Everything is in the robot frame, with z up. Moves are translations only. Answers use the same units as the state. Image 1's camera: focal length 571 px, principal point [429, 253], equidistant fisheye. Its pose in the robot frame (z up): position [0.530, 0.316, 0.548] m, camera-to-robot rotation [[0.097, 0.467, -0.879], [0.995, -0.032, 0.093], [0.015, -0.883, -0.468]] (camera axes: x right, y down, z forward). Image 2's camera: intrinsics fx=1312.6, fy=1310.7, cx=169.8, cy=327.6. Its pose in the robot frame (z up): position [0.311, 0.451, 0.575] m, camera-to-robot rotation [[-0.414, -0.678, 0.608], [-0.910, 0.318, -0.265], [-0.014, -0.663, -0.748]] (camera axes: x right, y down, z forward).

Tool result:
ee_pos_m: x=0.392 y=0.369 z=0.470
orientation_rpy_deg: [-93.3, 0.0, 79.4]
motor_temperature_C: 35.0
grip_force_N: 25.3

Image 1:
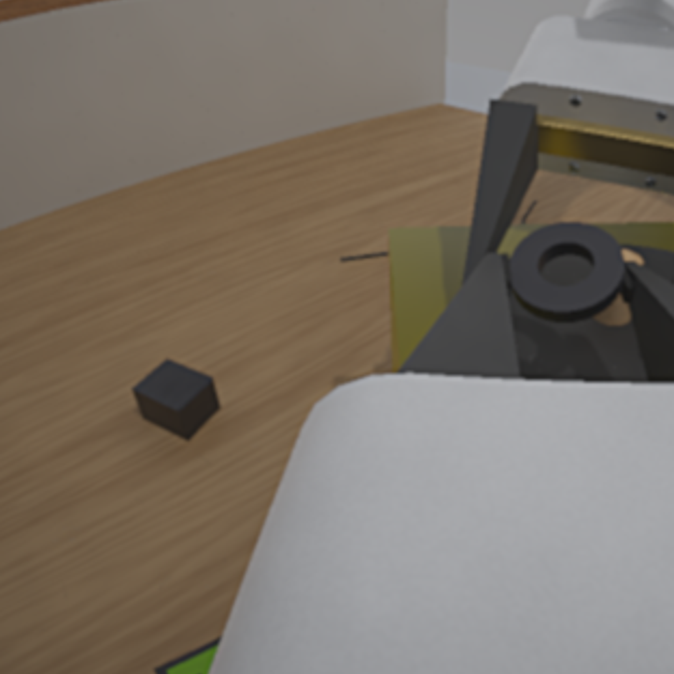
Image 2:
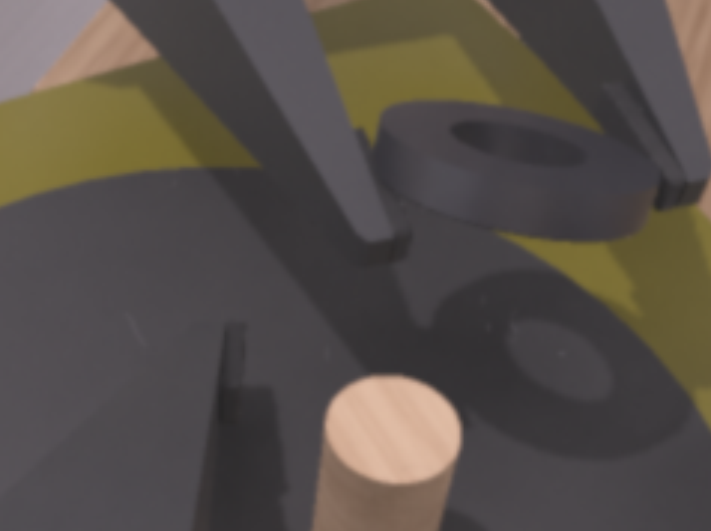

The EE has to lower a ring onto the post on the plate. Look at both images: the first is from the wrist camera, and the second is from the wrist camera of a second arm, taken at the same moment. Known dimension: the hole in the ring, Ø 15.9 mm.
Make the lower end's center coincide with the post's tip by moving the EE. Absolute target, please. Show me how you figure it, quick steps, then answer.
Now at x=0.392 y=0.369 z=0.470
Move by x=-0.021 y=0.027 z=-0.007
x: 0.392 - 0.021 = 0.371
y: 0.369 + 0.027 = 0.396
z: 0.470 - 0.007 = 0.463
Final answer: x=0.371 y=0.396 z=0.463
